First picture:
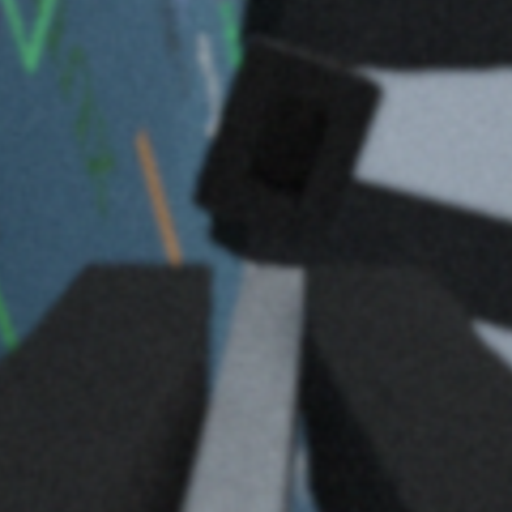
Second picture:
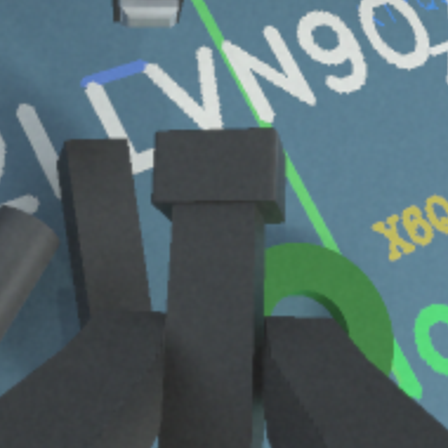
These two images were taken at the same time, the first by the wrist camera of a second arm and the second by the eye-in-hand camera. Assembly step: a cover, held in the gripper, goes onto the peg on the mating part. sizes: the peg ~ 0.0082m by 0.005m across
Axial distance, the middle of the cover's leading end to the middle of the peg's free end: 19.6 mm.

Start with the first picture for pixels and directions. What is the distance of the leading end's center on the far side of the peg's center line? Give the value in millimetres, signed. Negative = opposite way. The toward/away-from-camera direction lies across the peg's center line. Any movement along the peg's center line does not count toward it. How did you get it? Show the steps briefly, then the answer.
The first picture: leading end at [288, 146], peg at [276, 312]
The second picture: leading end at [222, 144], peg at [149, 22]
Let g be the gap along the axis, d the offset away from the first picture's camera, and s the offset to the right in the first picture
s ≈ -1.6 mm
In the first picture it looks 15.3 mm out along the axis: 0.33 g - 0.94 d - 0.02 s = 15.3
In the second picture it looks 17.4 mm out along the axis: 0.86 g + 0.03 d - 0.51 s = 17.4
Solving: g = 19.6 mm, d = -9.4 mm
=> -9.4

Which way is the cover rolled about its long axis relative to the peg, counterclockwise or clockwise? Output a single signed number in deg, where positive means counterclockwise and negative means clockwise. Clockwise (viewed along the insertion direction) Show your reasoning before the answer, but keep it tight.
Across its leading end, its midline runs from [219, 121] to [357, 170]
Matched to the peg, that would run from [214, 145] to [361, 147]
So it's rolled about 19° counterclockwise
=> 19

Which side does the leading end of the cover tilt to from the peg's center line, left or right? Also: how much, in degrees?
4° right

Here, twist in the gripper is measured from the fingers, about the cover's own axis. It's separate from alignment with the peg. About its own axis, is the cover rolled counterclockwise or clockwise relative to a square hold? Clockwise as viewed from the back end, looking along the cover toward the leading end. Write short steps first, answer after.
Across its leading end, its midline runs from [219, 121] to [357, 170]
Square in the fingers, that would run from [215, 134] to [360, 157]
So it's rolled about 11° counterclockwise
=> Counterclockwise

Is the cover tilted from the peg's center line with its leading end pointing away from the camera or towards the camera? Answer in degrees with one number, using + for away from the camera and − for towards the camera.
-6

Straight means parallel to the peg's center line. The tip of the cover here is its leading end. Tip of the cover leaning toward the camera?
Yes
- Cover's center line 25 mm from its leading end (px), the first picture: [279, 118]
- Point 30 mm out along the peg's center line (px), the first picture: [292, 215]
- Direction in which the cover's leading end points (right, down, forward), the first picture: [0.01, 0.06, -1.00]
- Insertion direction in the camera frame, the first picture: [-0.07, 0.16, -0.98]
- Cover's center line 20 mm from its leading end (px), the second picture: [218, 282]
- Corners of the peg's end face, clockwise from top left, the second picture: [129, 17], [170, 17], [168, 27], [128, 27]
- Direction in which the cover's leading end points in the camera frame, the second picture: [0.04, -0.97, 0.23]
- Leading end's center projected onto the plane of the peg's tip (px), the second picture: [212, 23]
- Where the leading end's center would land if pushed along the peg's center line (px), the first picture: [277, 199]

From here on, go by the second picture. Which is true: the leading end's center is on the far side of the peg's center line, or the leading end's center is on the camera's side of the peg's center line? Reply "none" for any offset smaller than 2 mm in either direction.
none

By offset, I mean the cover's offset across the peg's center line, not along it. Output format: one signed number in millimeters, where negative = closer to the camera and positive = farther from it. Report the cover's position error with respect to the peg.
1.5
